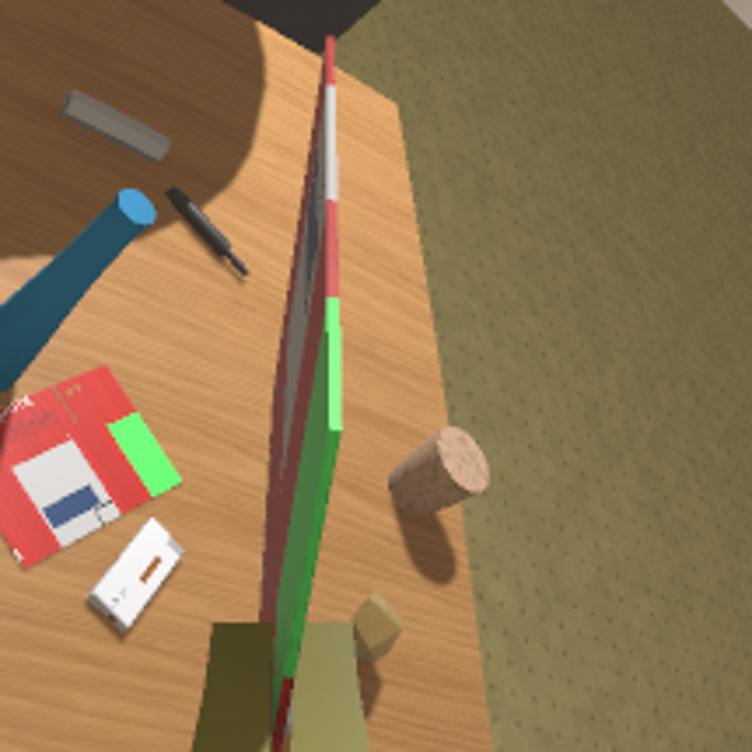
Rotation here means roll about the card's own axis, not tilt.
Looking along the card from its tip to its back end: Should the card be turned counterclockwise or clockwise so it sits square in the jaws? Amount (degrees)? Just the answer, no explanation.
Clockwise, 7.5 degrees
